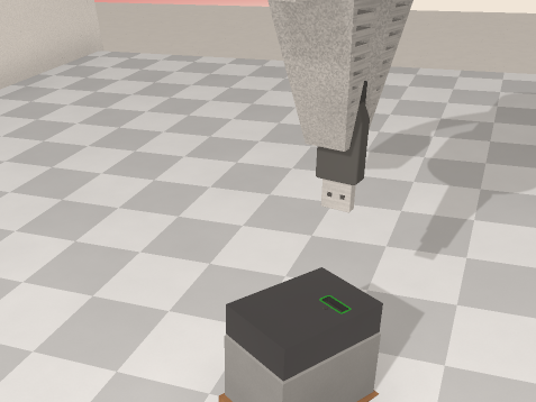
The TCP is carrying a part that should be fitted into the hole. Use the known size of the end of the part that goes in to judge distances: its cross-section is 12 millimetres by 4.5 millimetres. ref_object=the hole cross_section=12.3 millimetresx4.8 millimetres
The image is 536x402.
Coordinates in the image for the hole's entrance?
(335, 304)

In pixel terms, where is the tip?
(337, 207)

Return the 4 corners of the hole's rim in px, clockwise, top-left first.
(320, 299), (329, 296), (349, 309), (341, 312)

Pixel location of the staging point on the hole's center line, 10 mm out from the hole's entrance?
(336, 283)

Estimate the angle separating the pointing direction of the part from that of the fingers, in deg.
0°

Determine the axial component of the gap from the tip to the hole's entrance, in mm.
42 mm

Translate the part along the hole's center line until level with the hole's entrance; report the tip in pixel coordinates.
(329, 301)

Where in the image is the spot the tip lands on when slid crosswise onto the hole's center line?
(343, 210)

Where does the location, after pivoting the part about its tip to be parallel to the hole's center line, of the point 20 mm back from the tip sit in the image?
(341, 158)

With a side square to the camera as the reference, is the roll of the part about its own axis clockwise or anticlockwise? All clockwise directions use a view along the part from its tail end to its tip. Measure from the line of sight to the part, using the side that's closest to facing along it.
clockwise

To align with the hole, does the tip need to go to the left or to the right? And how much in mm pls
right, 2 mm

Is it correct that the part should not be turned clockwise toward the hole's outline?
No

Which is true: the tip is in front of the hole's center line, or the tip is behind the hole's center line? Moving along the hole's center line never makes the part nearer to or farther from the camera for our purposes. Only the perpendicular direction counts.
behind

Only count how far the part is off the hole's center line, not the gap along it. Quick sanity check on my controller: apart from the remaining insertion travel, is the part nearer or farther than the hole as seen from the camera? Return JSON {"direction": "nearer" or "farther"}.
{"direction": "farther"}

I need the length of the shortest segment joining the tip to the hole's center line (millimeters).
3 mm
